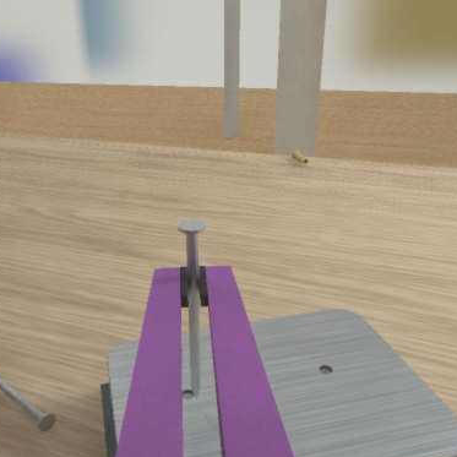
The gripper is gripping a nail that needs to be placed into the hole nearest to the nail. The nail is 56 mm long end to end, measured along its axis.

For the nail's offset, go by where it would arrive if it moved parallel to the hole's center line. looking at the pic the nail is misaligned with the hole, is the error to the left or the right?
to the right
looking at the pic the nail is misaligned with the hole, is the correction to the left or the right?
to the left
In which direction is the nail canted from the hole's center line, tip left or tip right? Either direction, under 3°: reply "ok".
ok
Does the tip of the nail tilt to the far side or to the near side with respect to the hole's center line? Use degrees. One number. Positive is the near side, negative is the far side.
0
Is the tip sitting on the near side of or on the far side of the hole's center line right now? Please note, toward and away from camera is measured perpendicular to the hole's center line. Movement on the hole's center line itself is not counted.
near side
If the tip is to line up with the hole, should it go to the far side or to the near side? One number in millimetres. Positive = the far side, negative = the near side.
5.8
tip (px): (196, 398)
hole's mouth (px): (187, 394)
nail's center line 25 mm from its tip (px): (194, 328)
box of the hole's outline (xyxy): [180, 389, 194, 399]
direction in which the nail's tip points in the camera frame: [0.03, 0.90, 0.44]
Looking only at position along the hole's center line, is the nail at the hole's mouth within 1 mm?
no
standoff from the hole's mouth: 3.7 mm
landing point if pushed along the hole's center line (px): (196, 407)
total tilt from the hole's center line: 0°
